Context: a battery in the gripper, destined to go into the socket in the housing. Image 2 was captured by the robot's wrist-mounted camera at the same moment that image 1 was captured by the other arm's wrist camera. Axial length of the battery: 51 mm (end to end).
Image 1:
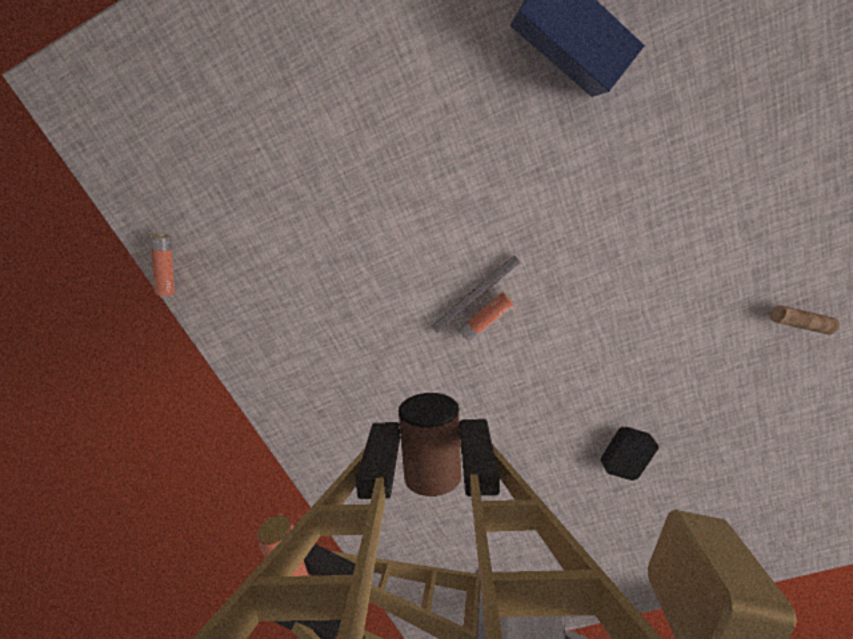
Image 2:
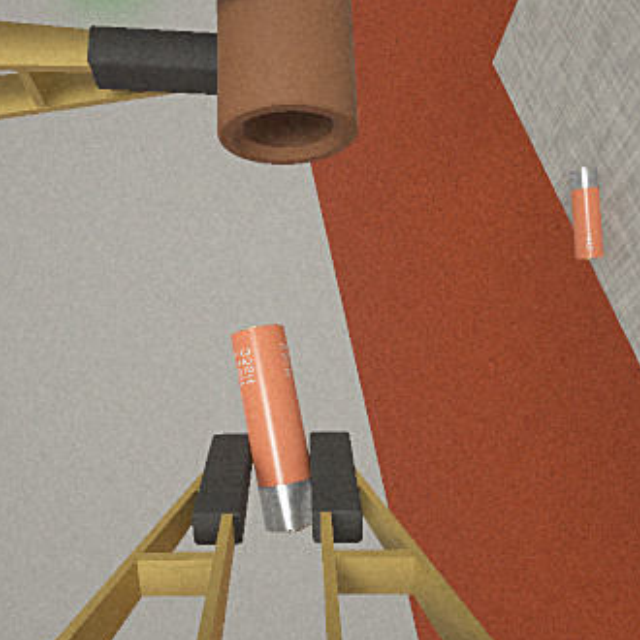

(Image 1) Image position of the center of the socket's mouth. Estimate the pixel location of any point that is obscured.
[432, 477]
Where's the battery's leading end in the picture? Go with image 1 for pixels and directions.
[274, 528]
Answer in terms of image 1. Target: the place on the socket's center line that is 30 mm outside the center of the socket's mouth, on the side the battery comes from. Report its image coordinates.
[436, 536]
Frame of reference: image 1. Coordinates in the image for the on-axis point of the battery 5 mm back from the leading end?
[276, 536]
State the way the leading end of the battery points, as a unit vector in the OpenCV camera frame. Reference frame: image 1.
[-0.07, -0.89, -0.45]
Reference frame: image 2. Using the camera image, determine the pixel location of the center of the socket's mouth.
[287, 137]
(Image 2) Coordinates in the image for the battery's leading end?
[256, 329]
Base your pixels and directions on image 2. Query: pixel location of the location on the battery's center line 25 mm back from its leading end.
[274, 424]
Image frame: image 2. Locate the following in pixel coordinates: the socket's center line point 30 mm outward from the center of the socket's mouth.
[293, 319]
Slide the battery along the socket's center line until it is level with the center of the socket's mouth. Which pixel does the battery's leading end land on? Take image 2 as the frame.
[255, 248]
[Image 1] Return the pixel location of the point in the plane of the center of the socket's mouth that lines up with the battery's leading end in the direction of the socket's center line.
[264, 484]
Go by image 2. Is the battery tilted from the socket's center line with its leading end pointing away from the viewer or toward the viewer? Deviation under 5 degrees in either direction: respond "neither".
neither
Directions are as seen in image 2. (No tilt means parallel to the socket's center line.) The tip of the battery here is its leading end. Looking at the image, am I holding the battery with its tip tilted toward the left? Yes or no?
Yes
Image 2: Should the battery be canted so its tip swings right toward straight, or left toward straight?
Right
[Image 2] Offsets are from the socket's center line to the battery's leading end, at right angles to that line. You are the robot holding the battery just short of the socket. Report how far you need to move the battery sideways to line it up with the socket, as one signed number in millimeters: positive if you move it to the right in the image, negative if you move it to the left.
+7 mm
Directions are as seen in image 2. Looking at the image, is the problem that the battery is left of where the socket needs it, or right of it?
It's left of it.
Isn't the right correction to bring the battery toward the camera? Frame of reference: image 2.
Yes
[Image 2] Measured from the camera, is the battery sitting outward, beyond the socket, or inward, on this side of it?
Outward
